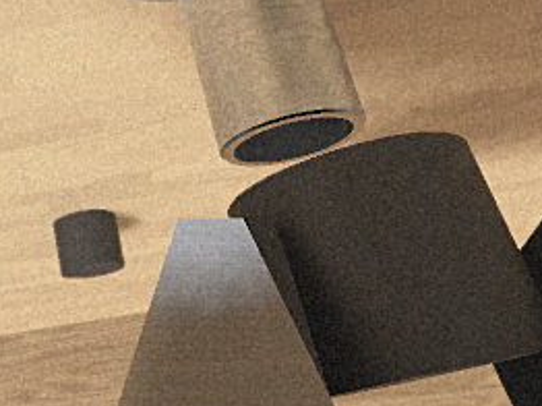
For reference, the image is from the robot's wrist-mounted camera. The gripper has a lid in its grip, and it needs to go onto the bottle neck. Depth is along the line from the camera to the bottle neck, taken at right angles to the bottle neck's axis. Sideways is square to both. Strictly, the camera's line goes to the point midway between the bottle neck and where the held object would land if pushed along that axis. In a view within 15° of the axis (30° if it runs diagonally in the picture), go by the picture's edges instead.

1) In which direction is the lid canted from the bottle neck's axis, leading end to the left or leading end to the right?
Left

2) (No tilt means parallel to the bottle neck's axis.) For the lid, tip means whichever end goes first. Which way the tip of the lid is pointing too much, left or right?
It points too much to the left.

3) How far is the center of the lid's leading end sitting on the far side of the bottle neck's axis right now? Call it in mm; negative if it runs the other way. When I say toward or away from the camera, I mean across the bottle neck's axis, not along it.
-5.4

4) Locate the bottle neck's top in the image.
(292, 141)

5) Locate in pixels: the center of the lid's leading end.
(341, 178)

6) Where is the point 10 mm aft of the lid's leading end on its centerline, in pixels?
(393, 310)

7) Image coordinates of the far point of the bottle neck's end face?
(299, 160)

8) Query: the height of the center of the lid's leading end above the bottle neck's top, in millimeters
5.5 mm

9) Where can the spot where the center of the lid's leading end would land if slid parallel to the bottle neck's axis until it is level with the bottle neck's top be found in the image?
(319, 113)

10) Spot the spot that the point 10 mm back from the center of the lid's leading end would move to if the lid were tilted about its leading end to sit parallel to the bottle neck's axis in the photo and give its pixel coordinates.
(384, 311)

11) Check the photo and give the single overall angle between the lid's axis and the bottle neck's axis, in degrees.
3.7°
